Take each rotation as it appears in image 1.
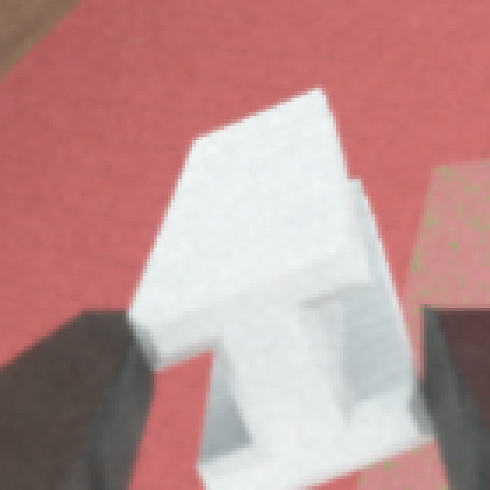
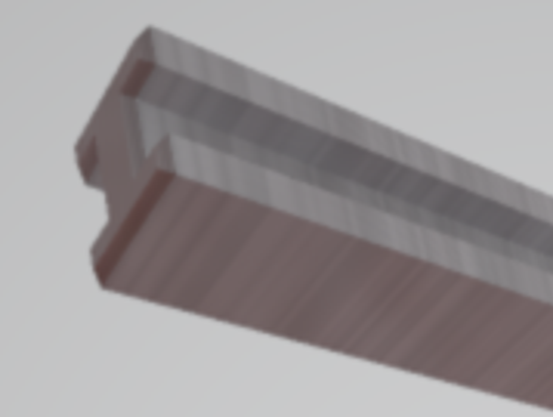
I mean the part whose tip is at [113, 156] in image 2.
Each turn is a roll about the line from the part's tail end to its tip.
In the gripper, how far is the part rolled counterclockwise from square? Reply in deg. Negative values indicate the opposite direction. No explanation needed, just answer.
22
